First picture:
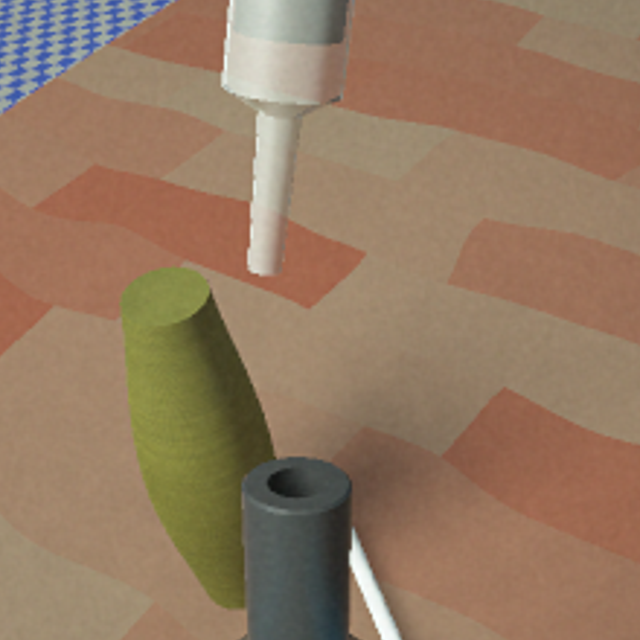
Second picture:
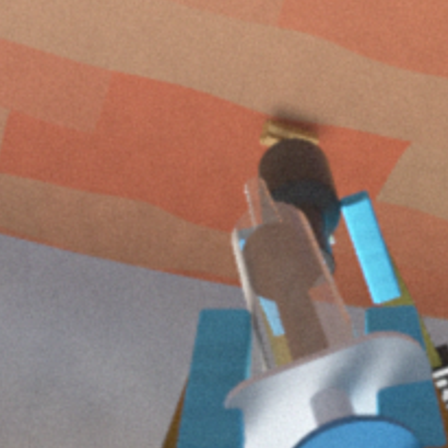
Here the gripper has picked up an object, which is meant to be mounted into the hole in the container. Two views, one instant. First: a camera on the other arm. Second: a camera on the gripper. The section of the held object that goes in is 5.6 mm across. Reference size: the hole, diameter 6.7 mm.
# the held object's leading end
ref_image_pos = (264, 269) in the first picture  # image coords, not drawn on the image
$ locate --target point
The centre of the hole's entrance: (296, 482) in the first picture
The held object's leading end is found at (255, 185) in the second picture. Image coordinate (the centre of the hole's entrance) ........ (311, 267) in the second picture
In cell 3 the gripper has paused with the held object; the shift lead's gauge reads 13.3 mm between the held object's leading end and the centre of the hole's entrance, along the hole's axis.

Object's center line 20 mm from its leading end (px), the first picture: (279, 123)
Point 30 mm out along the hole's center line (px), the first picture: (295, 222)
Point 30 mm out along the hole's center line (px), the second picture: (324, 336)
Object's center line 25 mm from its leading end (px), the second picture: (272, 238)
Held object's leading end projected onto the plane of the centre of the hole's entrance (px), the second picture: (253, 161)
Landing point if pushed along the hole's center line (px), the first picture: (266, 360)

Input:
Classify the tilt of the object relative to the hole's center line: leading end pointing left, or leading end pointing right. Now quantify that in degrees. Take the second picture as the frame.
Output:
6 deg left

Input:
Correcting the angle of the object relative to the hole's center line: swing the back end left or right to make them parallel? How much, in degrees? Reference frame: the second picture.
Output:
6 deg left

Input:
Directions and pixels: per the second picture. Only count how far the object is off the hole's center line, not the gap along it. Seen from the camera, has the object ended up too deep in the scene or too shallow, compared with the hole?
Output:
Too shallow

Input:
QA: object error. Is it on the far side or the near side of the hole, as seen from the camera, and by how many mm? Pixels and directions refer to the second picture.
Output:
Near side, 31 mm
